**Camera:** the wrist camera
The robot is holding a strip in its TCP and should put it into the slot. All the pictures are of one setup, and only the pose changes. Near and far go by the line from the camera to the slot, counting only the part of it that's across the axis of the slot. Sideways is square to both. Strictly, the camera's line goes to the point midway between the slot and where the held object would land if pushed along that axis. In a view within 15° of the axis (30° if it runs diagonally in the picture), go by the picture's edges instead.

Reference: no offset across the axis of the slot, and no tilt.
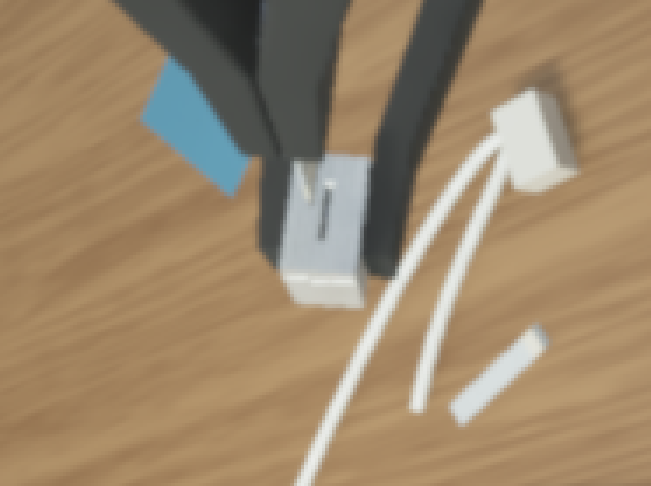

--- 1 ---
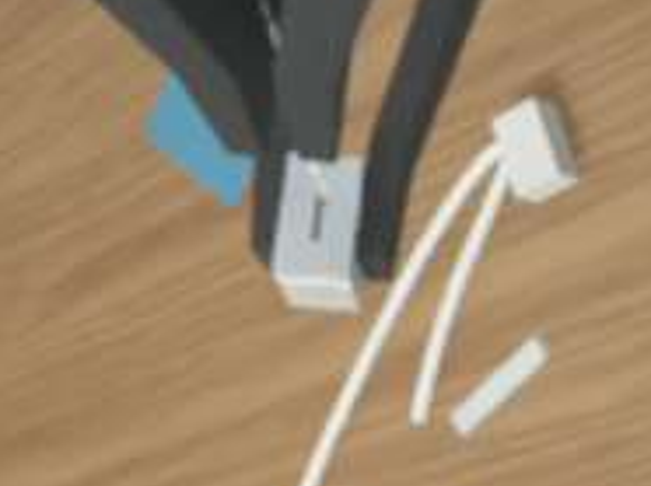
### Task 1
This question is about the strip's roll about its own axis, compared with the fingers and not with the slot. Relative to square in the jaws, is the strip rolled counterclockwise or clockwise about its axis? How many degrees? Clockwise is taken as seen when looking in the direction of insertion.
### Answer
Counterclockwise, 25°

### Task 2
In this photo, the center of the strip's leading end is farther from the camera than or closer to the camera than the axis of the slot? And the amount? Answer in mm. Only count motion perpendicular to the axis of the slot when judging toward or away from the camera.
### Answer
Farther, 0.1 mm

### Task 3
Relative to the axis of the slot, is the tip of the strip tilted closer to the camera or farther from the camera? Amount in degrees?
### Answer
Farther, 1°
